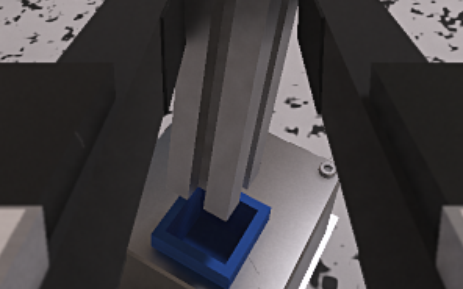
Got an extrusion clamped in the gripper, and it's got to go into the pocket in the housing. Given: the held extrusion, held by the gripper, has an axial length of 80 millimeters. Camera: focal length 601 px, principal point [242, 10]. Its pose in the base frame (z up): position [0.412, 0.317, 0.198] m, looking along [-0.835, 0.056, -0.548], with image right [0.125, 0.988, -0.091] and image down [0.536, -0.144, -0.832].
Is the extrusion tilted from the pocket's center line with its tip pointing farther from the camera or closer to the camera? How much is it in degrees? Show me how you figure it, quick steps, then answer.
If it were straight, the extrusion would be seen about 36° from end-on
It's seen about 38° from end-on
Its tail end leans 38 - 36 = 2° farther from the camera, so its tip points closer to the camera
=> 2 degrees closer

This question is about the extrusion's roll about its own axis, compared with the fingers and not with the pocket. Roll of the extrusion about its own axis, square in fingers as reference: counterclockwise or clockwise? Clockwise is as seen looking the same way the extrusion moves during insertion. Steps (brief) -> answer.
Across its tip, its midline runs from [184, 164] to [243, 196]
Square in the fingers, that would run from [179, 177] to [247, 183]
So it's rolled about 28° clockwise
=> Clockwise

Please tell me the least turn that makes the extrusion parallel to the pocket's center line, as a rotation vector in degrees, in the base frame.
[4, 1, -1]

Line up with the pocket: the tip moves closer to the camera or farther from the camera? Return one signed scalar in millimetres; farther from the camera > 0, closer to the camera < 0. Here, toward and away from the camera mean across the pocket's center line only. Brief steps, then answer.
Tip at [213, 180], pocket at [212, 220]
Gap along the axis ≈ 16.4 mm
Pushed straight in, it lands at [211, 212]
Its miss has a component of 8.1 px farther from the camera
Scale that way ≈ 2.88 px/mm
Offset = 8.1 / 2.88 = 2.8 mm
=> -2.8

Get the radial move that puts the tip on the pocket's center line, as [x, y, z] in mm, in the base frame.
[2.9, 0.2, -0.3]

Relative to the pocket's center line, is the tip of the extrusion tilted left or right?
Left

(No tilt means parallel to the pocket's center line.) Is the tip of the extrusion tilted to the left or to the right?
The tip is tilted to the left.

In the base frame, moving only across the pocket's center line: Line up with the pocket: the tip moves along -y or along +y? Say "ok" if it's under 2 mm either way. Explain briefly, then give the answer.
Move right ≈ 0.7 mm, along [0.14, 0.98, -0.16]
Move farther from the camera ≈ -2.8 mm, along [-0.98, 0.16, 0.08]
y: 0.7 × 0.98 + -2.8 × 0.16 = 0.2 mm
=> ok
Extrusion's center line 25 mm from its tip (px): [223, 121]
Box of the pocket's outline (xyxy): [165, 180, 258, 264]
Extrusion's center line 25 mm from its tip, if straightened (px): [217, 123]
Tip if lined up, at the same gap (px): [215, 188]
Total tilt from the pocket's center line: 4 degrees
